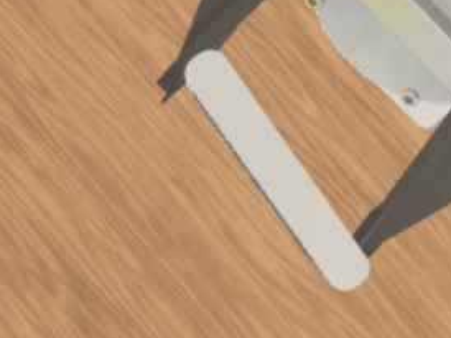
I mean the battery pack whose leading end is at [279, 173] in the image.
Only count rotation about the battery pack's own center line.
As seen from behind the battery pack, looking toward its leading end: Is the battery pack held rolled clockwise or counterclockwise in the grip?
counterclockwise
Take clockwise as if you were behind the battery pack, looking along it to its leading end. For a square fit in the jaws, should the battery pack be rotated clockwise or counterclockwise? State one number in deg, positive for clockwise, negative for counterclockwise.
11
